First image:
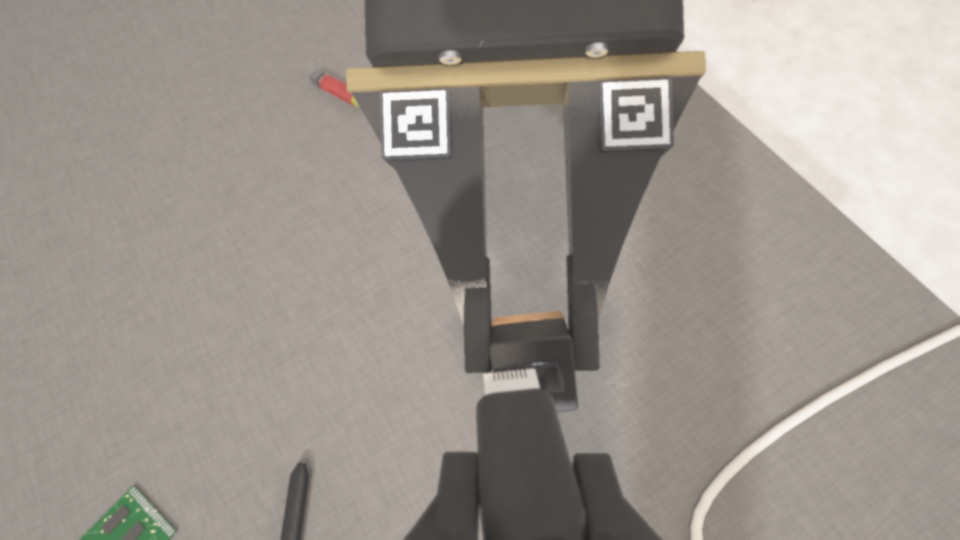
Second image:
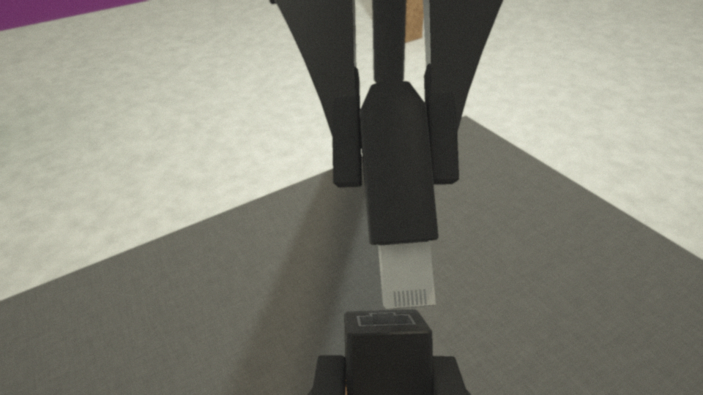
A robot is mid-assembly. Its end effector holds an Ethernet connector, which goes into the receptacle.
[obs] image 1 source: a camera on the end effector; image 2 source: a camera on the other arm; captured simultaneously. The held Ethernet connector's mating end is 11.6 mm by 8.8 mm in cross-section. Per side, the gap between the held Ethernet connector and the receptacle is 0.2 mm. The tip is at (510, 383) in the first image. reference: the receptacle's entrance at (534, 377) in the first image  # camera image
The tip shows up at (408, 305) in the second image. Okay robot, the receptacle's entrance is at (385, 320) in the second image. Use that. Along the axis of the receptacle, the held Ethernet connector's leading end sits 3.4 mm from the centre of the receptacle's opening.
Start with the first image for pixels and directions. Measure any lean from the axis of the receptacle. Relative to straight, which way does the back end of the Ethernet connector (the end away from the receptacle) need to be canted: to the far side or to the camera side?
Camera side

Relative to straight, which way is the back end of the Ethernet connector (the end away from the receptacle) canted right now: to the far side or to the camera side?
Far side

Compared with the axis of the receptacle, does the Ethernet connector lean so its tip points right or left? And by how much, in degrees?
left, 3°
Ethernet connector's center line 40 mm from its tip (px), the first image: (529, 500)
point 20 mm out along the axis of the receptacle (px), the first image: (539, 414)
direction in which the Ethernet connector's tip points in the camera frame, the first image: [-0.03, -0.31, 0.95]
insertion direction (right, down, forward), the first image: [0.04, -0.19, 0.98]
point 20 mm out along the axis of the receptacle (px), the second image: (383, 236)
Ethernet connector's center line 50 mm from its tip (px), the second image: (390, 101)
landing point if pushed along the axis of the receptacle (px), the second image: (408, 320)
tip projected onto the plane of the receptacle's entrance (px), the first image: (510, 378)
